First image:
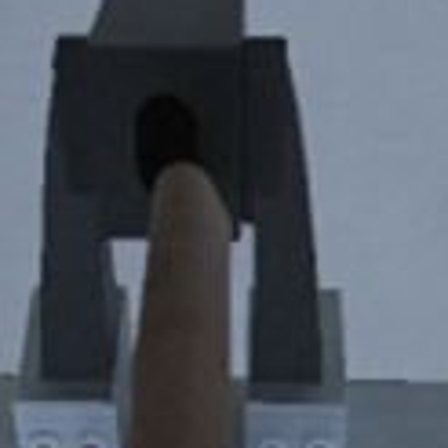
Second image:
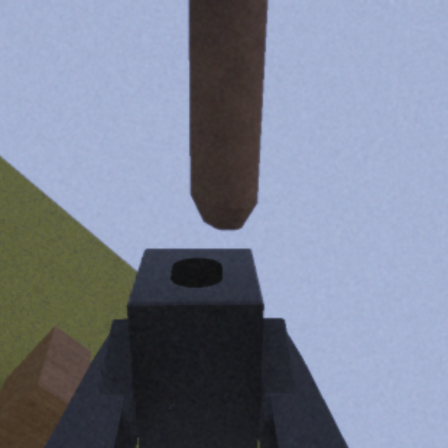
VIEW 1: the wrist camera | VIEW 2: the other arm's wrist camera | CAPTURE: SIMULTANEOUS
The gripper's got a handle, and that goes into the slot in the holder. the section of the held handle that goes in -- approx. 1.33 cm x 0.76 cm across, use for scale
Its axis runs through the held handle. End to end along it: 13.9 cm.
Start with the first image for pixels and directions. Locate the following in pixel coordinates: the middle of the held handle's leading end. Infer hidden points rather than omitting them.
(194, 201)
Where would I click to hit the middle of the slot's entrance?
(166, 148)
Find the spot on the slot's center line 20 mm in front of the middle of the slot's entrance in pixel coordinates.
(157, 200)
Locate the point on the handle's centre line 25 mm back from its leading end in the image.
(189, 277)
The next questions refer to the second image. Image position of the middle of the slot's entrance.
(196, 271)
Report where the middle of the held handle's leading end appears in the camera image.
(222, 223)
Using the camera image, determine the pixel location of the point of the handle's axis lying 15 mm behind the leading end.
(224, 119)
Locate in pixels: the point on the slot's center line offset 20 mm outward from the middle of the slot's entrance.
(194, 147)
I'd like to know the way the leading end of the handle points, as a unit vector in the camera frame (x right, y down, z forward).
[-0.02, 0.88, 0.48]
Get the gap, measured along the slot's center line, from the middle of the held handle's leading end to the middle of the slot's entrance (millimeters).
9
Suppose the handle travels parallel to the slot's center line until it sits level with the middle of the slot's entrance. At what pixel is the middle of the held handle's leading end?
(222, 279)
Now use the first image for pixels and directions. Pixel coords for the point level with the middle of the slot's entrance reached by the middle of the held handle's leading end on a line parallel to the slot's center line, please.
(197, 177)
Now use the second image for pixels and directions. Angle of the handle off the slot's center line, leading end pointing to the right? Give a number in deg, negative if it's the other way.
-1
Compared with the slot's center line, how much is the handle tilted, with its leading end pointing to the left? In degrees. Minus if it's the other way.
1
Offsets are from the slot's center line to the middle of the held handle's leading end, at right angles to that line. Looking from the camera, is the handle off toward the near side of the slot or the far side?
Near side
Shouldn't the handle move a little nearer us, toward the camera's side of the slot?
No
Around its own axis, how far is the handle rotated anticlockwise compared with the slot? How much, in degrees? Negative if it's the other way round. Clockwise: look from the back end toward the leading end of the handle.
26
